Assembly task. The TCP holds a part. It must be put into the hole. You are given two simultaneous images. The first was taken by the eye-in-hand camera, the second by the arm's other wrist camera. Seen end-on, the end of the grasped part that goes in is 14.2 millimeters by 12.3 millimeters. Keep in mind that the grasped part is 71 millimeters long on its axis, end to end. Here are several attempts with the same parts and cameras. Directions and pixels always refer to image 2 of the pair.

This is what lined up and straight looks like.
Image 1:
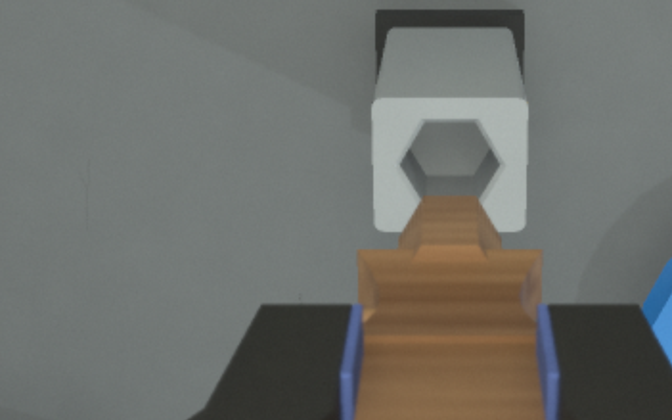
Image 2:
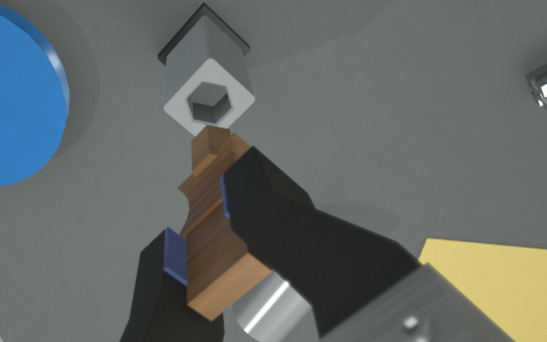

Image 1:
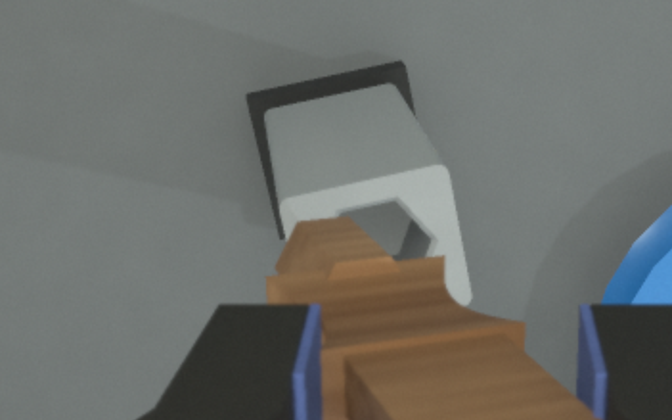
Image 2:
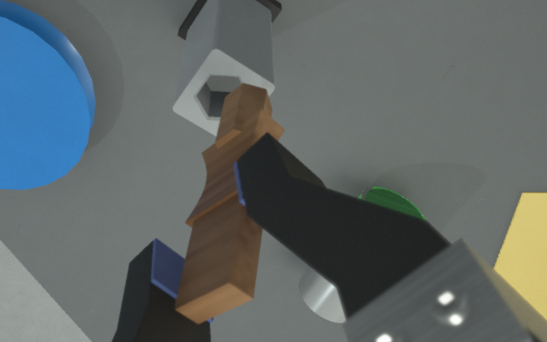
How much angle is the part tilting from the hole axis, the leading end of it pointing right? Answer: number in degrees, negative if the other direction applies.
6
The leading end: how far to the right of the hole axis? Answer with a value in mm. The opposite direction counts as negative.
8
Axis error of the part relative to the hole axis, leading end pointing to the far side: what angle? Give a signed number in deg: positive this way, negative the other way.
-9
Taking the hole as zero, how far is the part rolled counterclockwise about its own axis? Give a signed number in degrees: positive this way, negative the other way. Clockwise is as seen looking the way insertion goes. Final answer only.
-10
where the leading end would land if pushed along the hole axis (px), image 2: (249, 85)

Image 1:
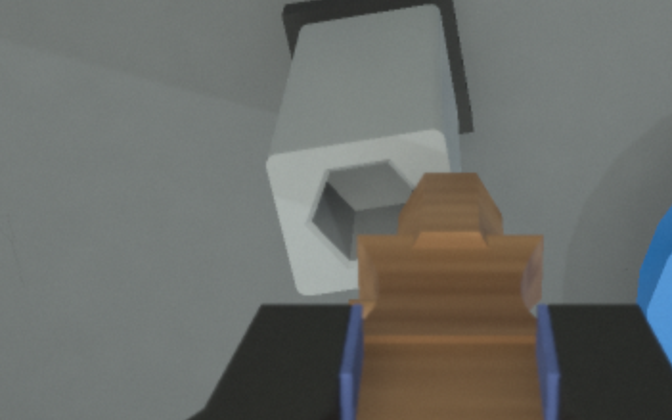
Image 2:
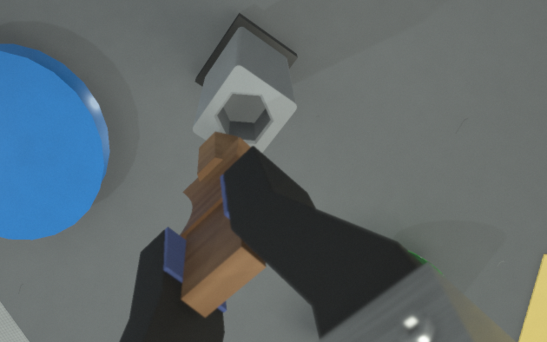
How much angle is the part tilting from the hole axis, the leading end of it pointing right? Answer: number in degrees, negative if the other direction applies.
-3
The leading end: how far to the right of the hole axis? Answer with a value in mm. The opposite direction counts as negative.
-6
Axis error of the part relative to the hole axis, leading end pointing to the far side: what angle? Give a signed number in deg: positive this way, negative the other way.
-1
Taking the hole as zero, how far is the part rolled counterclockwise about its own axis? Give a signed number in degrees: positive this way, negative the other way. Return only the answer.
-9
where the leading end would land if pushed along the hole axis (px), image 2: (221, 147)

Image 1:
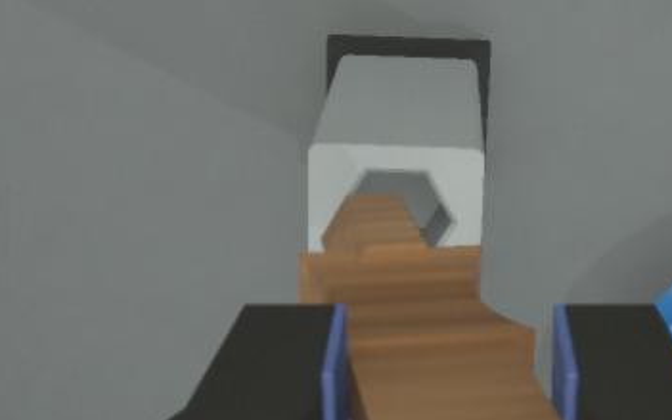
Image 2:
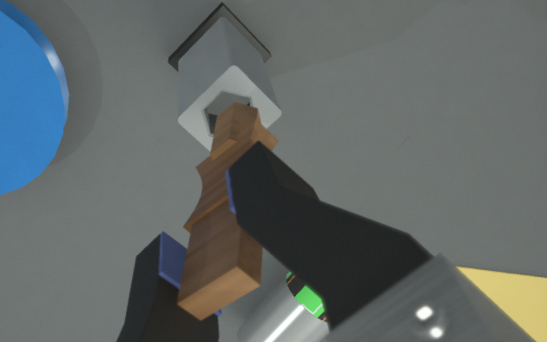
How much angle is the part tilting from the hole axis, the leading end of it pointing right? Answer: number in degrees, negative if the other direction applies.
10
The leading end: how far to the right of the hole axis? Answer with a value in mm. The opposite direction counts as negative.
3
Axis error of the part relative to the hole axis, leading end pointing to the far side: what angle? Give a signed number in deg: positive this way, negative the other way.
-6
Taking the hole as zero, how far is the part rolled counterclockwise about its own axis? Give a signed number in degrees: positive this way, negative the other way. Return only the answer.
1
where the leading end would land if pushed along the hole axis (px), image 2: (238, 111)
